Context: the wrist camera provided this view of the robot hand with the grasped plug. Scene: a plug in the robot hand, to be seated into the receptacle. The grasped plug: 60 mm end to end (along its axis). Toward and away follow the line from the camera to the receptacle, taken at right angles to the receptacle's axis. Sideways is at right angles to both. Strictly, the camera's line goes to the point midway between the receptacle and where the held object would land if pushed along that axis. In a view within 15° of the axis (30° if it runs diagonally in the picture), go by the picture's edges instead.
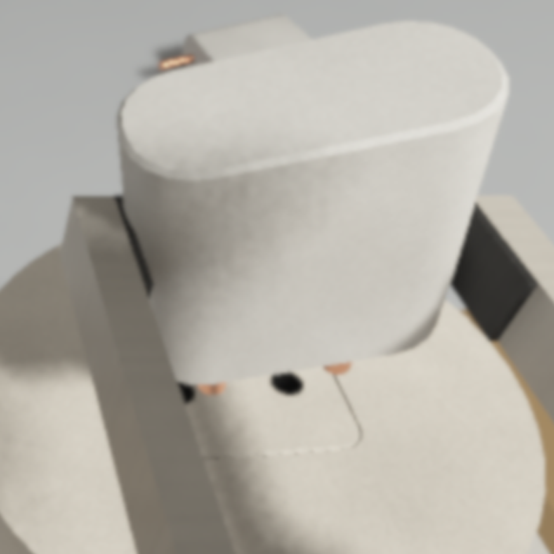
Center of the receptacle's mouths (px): (232, 387)
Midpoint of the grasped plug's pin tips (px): (272, 375)
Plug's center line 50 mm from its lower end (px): (295, 154)
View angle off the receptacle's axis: 39 deg
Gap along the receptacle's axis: 1.8 cm
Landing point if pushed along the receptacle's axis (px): (256, 442)
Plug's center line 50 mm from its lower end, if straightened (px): (334, 123)
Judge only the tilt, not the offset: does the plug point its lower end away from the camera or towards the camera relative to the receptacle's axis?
Away
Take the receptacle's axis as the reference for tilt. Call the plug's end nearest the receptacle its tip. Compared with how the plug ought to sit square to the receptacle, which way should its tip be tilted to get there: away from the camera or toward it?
Toward it
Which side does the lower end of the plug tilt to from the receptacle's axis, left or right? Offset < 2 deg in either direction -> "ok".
Right
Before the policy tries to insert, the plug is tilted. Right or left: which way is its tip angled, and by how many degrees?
Right, 4 degrees
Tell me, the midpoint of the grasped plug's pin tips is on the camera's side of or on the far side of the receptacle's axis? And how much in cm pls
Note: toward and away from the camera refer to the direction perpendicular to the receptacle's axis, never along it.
Camera's side, 1.0 cm
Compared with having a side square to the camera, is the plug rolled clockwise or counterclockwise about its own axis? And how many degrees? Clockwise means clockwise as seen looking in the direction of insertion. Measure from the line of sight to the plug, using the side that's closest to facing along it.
Counterclockwise, 22 deg
